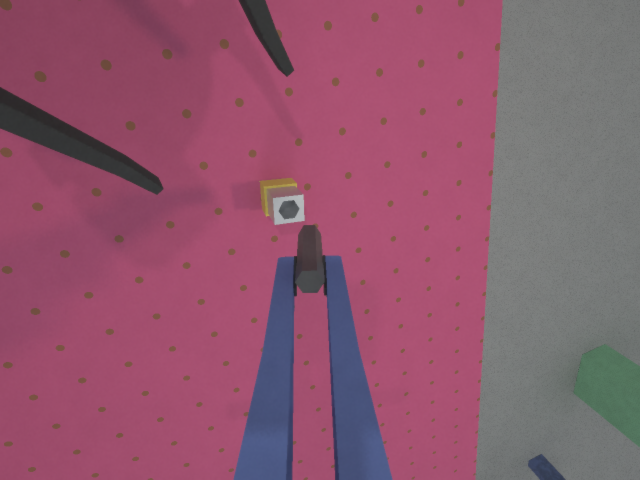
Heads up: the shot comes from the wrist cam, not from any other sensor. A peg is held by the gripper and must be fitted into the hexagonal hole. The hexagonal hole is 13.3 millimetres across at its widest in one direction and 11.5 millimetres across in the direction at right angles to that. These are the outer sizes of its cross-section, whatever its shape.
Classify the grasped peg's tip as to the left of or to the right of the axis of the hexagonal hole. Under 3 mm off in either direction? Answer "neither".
neither
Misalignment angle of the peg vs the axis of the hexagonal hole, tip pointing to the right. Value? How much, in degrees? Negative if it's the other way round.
17
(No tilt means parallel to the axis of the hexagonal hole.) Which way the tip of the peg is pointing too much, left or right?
It points too much to the right.
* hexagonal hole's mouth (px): (289, 209)
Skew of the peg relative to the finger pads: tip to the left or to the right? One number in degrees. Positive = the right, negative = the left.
0
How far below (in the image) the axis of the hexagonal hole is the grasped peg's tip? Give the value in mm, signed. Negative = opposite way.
-1.4
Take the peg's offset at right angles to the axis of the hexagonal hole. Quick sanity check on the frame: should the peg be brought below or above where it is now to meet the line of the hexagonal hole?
Below
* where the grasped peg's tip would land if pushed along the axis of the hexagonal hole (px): (288, 207)
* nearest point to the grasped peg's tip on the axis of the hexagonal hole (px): (309, 236)
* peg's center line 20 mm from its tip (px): (309, 251)
